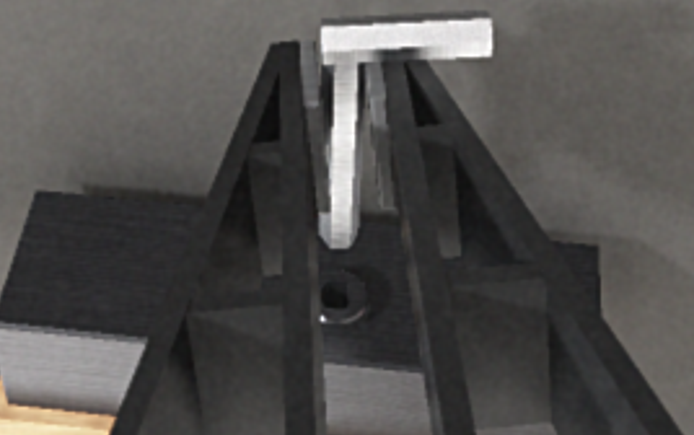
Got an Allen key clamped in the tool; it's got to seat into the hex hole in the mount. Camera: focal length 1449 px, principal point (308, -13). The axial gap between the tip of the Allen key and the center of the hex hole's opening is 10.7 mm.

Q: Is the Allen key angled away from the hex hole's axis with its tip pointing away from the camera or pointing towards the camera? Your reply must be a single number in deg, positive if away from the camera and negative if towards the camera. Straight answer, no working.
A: 11
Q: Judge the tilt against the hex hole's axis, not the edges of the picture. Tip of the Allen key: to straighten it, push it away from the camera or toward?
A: Toward
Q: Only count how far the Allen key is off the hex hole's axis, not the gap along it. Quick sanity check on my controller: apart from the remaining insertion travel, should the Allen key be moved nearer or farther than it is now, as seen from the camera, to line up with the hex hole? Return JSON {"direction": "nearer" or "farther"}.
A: {"direction": "nearer"}
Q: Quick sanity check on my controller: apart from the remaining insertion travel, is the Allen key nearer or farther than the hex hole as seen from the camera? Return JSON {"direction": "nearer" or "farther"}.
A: {"direction": "farther"}
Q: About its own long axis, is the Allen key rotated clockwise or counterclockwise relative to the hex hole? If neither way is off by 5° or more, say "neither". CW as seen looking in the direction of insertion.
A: Counterclockwise
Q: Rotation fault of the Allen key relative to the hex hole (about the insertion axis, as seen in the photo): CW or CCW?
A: CCW
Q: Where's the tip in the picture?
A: (338, 234)
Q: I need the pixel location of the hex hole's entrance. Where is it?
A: (336, 295)
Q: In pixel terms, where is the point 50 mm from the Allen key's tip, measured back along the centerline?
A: (344, 60)
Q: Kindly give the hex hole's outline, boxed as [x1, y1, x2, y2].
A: [318, 280, 354, 309]
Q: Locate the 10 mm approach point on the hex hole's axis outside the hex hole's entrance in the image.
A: (337, 257)
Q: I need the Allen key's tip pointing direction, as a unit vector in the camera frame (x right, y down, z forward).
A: [0.00, 0.61, 0.79]
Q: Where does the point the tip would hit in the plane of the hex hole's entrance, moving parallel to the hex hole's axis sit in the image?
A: (337, 274)
